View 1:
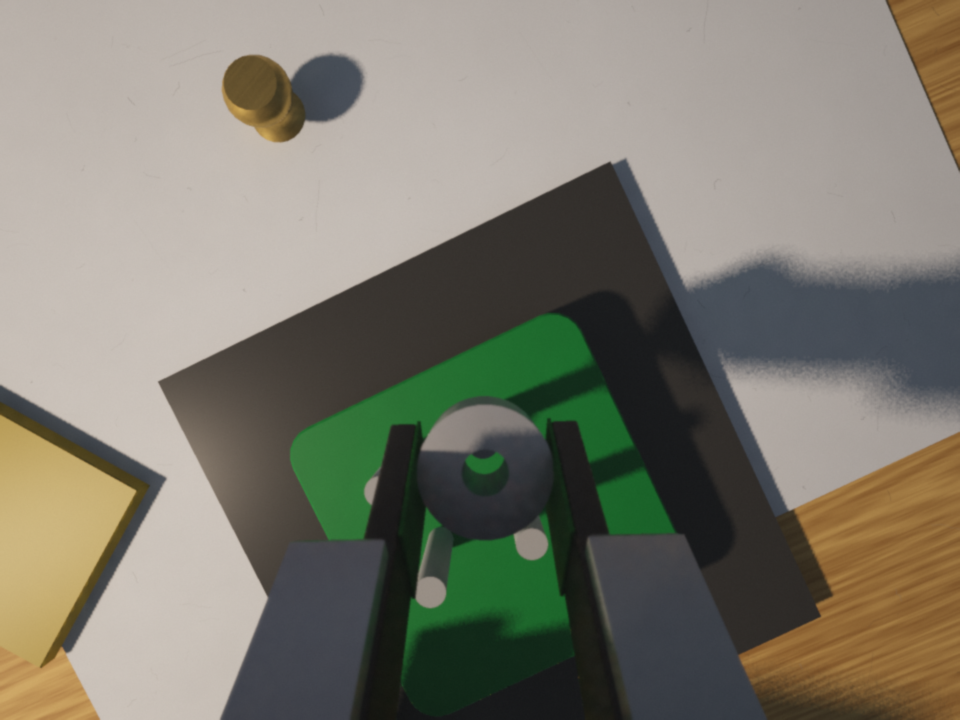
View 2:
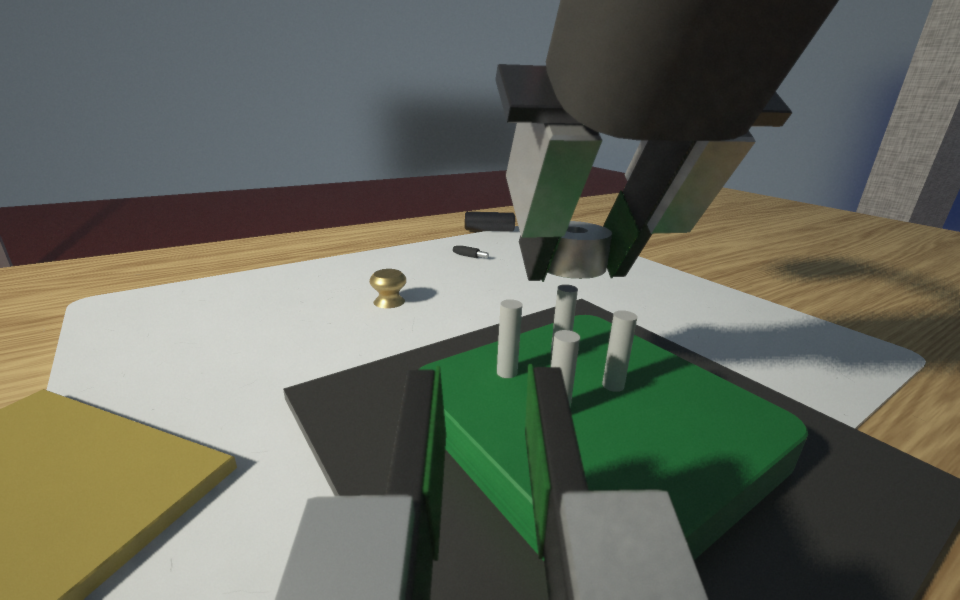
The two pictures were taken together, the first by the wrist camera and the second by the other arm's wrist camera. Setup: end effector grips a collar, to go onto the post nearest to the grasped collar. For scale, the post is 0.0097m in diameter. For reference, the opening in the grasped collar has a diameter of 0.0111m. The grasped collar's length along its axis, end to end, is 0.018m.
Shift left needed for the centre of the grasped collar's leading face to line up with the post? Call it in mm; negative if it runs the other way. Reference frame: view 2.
0.5
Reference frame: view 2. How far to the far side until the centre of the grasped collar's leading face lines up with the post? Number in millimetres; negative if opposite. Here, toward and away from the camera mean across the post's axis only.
0.2
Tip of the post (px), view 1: [482, 443]
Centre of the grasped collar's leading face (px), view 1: [484, 453]
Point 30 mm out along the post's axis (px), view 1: [483, 473]
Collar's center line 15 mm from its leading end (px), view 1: [485, 469]
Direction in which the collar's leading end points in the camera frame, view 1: [0.00, -0.03, 1.00]
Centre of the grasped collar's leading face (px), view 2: [571, 266]
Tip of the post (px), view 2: [567, 288]
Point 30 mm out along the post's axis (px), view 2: [574, 226]
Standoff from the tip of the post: 11.2 mm
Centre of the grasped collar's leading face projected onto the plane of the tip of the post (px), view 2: [568, 288]
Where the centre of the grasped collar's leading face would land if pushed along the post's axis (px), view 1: [484, 444]
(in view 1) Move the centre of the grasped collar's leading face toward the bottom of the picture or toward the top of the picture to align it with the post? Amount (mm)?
Up, 0.4 mm
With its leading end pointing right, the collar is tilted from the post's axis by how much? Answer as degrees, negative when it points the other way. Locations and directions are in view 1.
0
